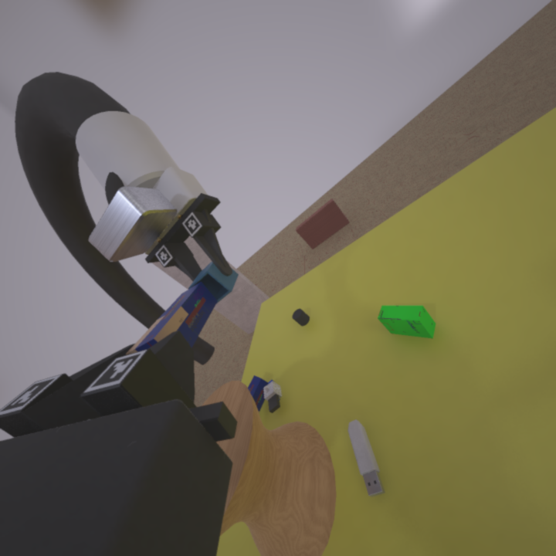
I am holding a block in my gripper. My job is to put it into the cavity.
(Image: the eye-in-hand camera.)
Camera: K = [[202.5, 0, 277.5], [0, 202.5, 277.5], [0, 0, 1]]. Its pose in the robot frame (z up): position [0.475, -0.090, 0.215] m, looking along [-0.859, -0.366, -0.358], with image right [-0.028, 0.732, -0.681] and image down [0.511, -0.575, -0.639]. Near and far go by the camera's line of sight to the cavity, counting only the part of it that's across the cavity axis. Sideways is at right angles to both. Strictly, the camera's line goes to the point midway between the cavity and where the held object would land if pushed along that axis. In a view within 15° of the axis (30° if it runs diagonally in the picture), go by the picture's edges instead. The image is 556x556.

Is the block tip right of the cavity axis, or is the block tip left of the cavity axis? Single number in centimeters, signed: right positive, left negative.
-0.42
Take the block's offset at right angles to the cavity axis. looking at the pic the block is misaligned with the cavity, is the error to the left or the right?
to the left
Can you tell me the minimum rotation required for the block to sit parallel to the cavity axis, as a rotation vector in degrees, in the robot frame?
[0, 4, -4]
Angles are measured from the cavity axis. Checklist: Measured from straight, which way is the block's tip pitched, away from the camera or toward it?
The tip is pitched 5.2° away from the camera.
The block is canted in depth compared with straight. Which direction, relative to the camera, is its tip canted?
Away from the camera
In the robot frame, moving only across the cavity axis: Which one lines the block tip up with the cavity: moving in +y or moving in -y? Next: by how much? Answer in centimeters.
+y, 1.02 cm
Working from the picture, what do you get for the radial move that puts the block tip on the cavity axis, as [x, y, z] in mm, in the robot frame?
[0.0, 10.2, -1.9]
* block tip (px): (199, 297)
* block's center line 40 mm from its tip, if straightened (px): (180, 329)
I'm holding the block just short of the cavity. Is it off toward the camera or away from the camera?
It's off away from the camera.
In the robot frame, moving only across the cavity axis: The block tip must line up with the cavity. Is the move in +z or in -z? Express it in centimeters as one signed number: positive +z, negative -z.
-0.19
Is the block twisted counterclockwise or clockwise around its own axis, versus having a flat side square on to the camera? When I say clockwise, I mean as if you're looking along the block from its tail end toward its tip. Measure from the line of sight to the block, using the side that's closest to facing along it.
clockwise
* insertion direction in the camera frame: [0.03, -0.51, 0.86]
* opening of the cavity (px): (209, 290)
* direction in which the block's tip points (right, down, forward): [0.02, -0.42, 0.91]
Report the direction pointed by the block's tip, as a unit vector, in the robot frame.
[-0.99, -0.08, -0.07]
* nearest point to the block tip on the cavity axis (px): (208, 292)
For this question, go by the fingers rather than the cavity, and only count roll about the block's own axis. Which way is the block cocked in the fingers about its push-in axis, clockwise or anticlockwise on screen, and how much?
anticlockwise, 11.5°
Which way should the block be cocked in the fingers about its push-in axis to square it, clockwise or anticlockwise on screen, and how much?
clockwise, 11.5°
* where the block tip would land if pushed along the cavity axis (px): (201, 294)
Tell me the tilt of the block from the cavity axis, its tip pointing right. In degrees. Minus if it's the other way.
2.7
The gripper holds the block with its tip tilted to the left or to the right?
The tip is tilted to the right.
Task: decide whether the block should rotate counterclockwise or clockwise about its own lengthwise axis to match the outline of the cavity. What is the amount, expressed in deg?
counterclockwise, 10.5 degrees
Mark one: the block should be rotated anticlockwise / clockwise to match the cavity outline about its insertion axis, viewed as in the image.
anticlockwise
